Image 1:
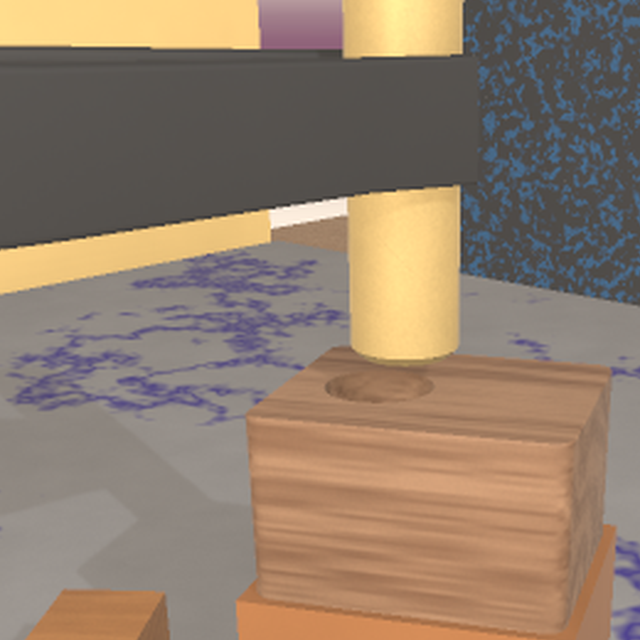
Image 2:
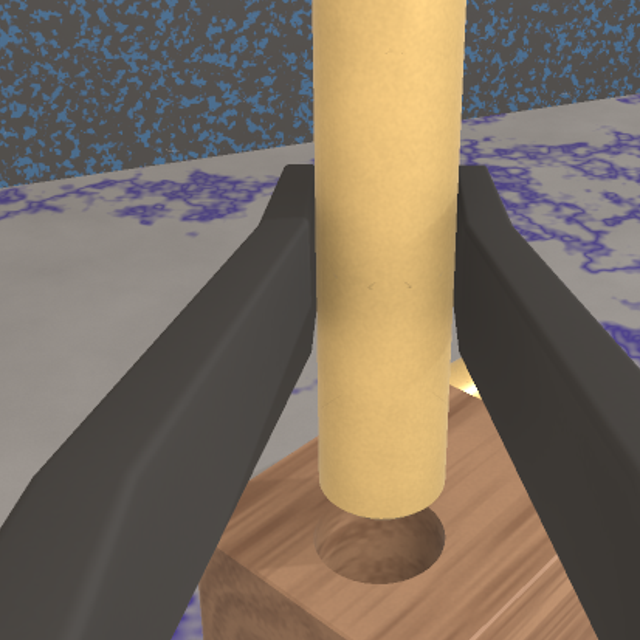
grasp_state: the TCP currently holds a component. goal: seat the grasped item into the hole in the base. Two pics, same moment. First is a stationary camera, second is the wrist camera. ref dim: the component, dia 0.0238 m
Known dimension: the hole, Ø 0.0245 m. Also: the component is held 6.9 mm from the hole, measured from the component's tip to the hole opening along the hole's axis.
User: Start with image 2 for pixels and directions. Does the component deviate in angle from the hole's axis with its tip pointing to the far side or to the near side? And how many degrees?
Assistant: 0.2° to the near side
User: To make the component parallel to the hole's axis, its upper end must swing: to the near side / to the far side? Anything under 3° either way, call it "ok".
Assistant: ok
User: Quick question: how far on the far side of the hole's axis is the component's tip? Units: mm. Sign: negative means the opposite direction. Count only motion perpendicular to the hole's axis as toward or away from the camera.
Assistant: 6
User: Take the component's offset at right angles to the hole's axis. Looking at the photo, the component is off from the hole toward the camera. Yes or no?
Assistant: No
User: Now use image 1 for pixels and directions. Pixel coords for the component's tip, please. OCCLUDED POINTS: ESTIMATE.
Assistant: [404, 353]
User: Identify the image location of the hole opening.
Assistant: [379, 386]
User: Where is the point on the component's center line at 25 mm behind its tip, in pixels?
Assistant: [404, 238]
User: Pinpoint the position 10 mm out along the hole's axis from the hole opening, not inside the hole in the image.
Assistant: [378, 342]
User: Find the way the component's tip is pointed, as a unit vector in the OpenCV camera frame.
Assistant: [-0.01, 0.90, 0.43]
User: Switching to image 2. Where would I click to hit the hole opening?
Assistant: [379, 535]
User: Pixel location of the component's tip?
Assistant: [381, 484]
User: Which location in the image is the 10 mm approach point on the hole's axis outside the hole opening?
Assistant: [379, 492]
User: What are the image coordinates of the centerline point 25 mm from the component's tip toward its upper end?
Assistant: [383, 371]
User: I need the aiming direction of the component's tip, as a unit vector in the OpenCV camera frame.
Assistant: [-0.01, 0.92, 0.39]
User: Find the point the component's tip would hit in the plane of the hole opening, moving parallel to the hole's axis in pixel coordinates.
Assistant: [381, 513]
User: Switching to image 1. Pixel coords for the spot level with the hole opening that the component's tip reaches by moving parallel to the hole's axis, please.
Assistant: [405, 383]
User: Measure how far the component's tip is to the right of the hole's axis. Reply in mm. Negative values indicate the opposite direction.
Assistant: 6
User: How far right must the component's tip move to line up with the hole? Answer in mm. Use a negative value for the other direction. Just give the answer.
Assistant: -6
